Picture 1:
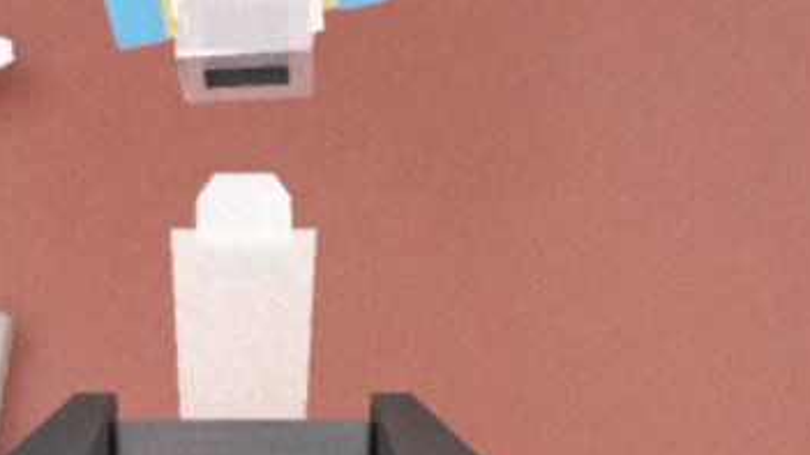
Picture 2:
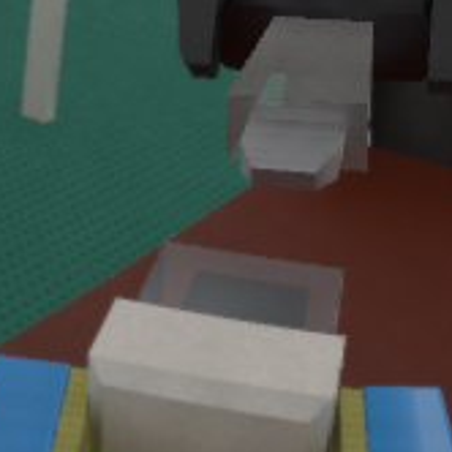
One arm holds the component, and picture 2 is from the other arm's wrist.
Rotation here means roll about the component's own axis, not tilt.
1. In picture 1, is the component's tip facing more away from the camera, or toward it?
Away

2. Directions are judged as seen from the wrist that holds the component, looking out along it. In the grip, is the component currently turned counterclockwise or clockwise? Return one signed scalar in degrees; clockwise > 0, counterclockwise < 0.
0
